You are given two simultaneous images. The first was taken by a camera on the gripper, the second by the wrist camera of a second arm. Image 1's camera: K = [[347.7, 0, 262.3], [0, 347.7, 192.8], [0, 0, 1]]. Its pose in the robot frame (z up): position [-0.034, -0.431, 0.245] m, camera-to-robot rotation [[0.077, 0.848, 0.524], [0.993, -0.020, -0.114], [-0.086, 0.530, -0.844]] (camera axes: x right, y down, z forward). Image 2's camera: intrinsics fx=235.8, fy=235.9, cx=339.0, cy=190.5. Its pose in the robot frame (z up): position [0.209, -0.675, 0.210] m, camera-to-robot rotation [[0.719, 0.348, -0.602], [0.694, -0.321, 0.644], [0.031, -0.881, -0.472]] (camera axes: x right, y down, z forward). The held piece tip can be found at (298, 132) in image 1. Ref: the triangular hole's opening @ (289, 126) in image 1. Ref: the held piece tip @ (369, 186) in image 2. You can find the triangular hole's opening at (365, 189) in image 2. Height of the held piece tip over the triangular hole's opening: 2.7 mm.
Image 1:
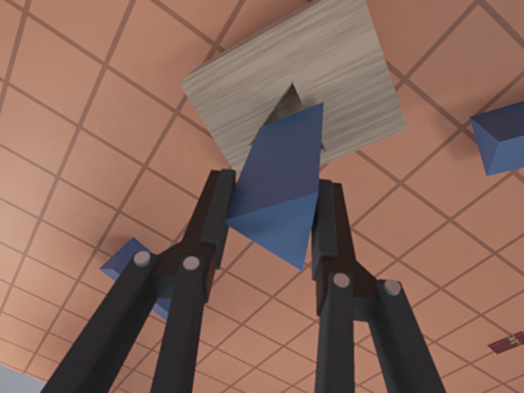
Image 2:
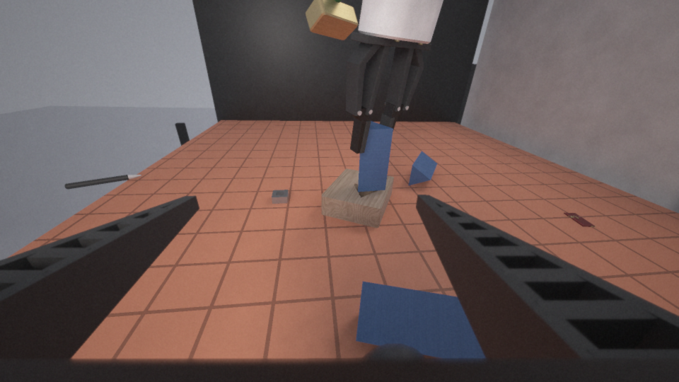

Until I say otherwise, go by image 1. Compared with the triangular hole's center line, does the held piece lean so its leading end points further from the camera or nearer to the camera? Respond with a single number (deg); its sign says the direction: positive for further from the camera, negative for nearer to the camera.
-2.5
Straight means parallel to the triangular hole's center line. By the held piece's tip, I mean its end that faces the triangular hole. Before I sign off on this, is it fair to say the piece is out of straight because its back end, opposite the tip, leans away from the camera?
Yes
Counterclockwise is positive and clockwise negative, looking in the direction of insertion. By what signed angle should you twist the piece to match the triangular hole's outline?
+31.9°
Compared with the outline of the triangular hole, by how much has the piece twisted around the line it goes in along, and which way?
Clockwise, 31.9°.
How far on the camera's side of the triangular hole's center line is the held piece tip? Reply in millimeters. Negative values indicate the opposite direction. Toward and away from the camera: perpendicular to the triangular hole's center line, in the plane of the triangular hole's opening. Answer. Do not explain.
-1.9
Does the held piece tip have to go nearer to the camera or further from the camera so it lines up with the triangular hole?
nearer
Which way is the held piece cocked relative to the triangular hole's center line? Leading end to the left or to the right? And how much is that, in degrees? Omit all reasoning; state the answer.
4.6 degrees right
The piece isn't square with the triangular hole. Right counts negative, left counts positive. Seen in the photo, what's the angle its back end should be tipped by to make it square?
-4.6°
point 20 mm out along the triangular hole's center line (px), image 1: (288, 141)
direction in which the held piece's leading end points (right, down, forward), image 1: [0.16, -0.56, 0.81]
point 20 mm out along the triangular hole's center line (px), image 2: (367, 175)
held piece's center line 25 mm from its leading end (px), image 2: (371, 170)
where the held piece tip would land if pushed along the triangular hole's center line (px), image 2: (369, 188)
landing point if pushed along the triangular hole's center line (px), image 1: (298, 130)
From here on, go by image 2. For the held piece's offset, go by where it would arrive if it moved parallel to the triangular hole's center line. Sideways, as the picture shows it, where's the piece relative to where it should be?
Too far right
